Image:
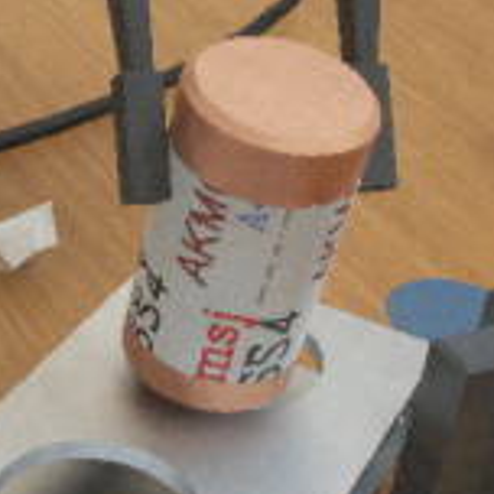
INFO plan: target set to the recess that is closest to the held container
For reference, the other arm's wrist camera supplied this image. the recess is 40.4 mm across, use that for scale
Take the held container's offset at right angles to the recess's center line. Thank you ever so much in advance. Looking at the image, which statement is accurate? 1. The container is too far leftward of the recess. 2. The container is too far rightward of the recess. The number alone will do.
1
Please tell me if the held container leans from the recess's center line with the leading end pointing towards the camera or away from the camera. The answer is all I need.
away
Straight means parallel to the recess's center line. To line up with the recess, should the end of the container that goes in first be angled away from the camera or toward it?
toward
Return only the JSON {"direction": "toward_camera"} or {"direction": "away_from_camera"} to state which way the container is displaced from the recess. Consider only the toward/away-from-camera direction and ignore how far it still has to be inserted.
{"direction": "toward_camera"}
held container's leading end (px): (205, 355)
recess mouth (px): (231, 350)
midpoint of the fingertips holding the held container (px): (260, 196)
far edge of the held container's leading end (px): (214, 306)
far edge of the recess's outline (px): (238, 300)
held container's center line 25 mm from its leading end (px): (231, 266)
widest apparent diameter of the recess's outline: 186 px
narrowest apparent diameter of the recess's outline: 108 px
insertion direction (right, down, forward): [-0.06, 0.82, 0.57]
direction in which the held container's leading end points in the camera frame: [-0.14, 0.74, 0.66]
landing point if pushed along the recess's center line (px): (203, 364)
